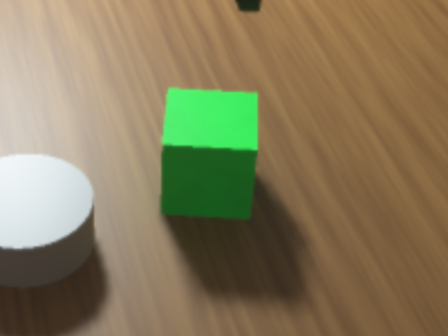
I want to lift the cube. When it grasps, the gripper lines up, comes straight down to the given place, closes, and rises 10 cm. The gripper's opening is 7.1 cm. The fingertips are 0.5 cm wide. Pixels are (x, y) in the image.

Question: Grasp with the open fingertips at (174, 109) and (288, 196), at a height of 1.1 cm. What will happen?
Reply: It slips out as the fingers close.
